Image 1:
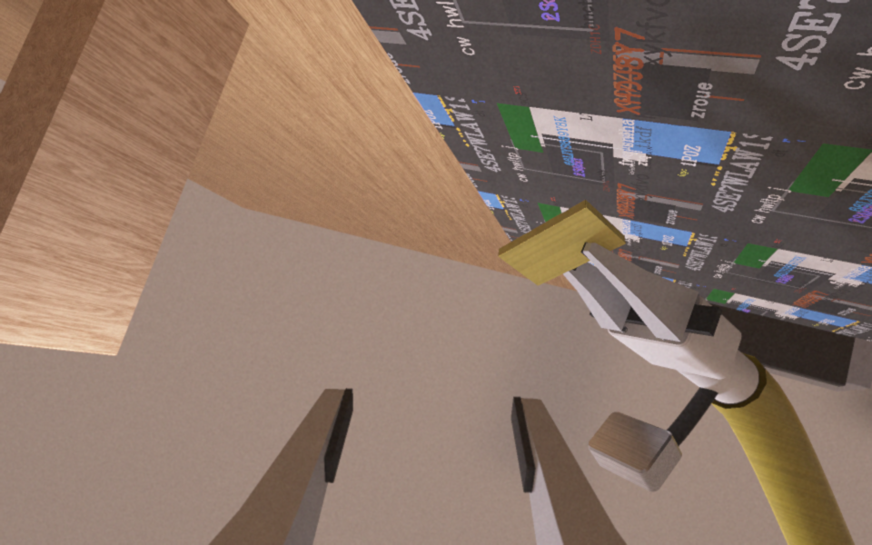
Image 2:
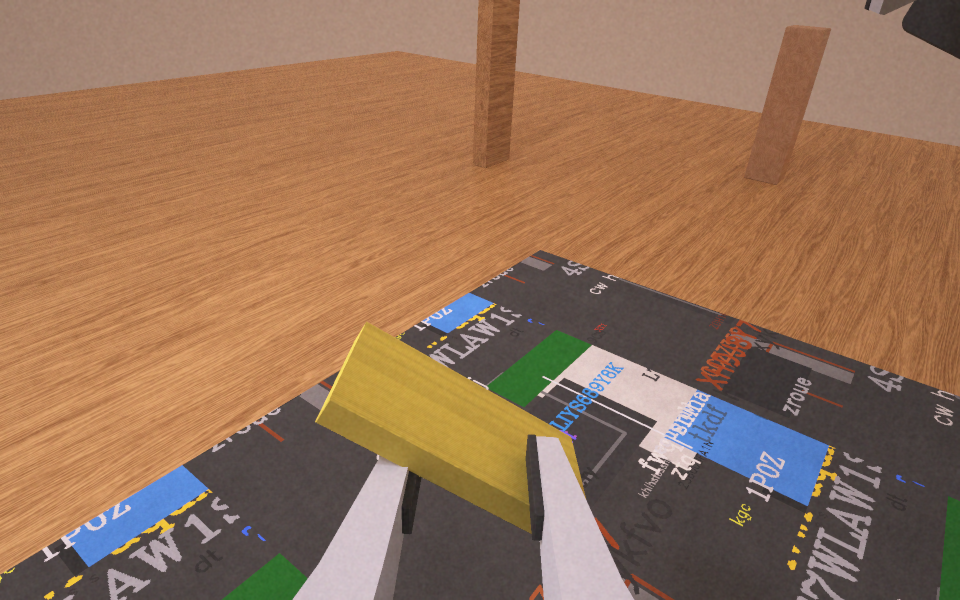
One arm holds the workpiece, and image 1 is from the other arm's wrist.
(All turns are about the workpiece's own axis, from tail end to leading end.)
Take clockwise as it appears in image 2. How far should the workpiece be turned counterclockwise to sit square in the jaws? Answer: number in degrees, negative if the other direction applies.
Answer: +30.0

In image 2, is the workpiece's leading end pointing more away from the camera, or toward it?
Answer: Away
